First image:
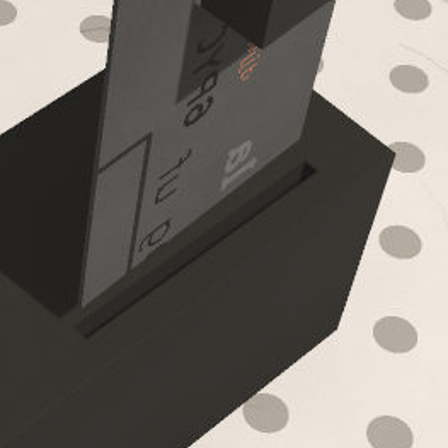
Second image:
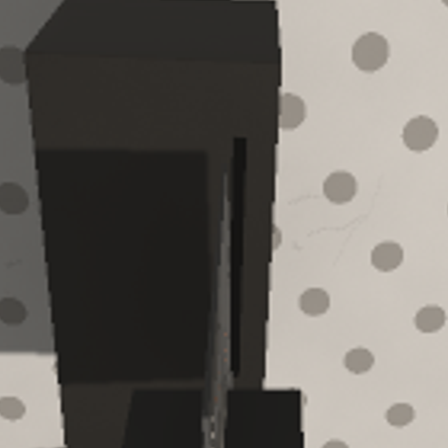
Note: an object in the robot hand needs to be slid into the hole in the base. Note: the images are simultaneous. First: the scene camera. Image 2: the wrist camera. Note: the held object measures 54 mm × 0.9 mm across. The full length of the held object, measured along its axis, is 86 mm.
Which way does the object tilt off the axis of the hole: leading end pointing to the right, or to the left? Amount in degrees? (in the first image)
0°
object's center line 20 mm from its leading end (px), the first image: [208, 140]
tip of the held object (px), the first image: [193, 219]
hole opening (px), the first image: [200, 245]
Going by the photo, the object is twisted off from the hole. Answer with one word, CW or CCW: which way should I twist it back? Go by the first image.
CW
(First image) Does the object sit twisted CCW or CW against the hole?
It sits twisted 2° CCW.
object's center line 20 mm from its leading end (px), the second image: [224, 336]
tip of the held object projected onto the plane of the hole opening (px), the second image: [228, 273]
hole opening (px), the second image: [235, 267]
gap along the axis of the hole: 0.0071 m
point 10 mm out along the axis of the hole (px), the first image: [208, 209]
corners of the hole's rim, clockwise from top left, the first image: [73, 326], [304, 160], [318, 171], [86, 339]
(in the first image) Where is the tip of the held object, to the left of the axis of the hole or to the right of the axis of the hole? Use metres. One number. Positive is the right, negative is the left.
-0.0021
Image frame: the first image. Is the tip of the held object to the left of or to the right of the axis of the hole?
left
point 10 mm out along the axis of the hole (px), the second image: [234, 288]
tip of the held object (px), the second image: [227, 288]
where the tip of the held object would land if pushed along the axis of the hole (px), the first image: [187, 244]
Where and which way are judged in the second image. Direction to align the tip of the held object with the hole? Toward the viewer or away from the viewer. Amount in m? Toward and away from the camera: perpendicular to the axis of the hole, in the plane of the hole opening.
toward, 0.0015 m
